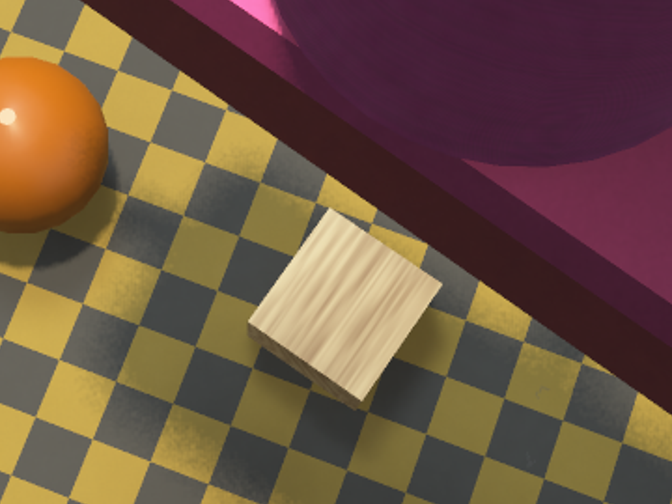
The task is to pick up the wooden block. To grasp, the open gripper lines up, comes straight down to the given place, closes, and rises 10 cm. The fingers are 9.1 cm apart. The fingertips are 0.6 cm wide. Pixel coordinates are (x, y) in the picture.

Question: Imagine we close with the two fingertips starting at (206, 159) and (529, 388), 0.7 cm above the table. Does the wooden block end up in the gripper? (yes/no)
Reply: yes
